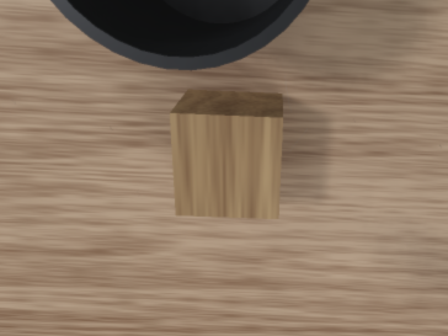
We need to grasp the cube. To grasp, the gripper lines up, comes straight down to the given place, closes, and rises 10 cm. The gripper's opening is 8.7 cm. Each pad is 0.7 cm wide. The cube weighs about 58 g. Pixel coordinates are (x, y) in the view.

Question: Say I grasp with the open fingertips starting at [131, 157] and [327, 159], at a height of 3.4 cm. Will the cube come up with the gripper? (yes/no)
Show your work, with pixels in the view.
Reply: Way in: clear.
The fingers overlap it by 1.2 cm from their tips.
Width at the pads: 4.5 cm
Once gripped, the pads press on it head-on.
Weight: about 58 g
Center of mass: [231, 151], 0.1 cm horizontally from the middle of where it's gripped
The pads can hold that.
Answer: yes
